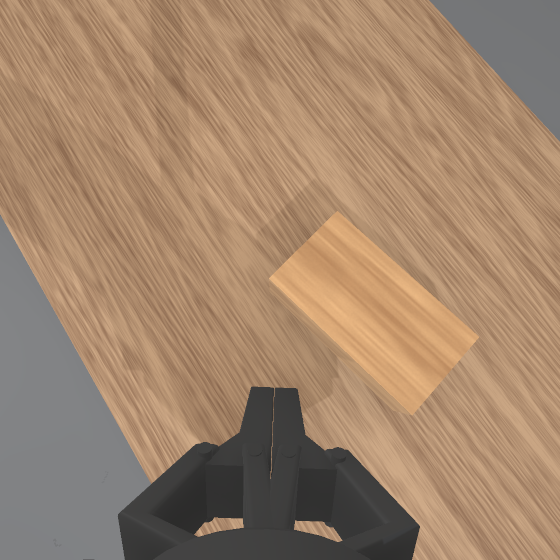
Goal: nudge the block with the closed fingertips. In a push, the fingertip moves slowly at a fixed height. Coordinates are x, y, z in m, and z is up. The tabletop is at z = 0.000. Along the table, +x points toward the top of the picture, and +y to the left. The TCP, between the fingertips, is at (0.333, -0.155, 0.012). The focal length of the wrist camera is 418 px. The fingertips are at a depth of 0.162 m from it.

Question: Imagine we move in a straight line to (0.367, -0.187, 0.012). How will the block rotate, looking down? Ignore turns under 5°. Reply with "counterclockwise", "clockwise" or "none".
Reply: none

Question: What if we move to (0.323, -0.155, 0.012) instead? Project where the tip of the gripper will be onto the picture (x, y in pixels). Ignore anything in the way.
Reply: (274, 438)

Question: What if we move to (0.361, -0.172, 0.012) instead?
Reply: (317, 337)

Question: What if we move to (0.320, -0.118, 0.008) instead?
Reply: (178, 445)

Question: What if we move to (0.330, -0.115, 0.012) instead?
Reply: (169, 417)
